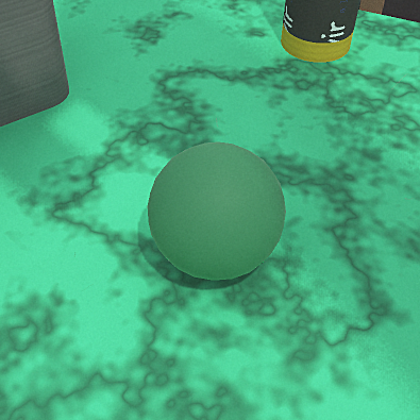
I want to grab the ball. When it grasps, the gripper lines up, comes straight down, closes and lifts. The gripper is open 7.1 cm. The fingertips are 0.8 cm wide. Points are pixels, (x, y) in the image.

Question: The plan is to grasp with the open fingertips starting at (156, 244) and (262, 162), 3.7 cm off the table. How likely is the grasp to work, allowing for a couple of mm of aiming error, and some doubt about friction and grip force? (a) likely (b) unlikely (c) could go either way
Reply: a
